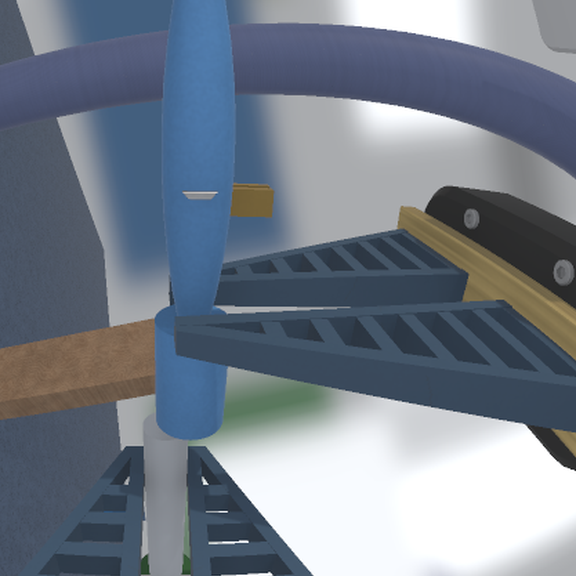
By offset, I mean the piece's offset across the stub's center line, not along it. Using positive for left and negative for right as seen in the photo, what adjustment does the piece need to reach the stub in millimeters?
+5 mm
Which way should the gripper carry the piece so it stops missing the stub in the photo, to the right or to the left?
It should carry it to the left.
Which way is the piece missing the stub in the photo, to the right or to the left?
It's missing it to the right.
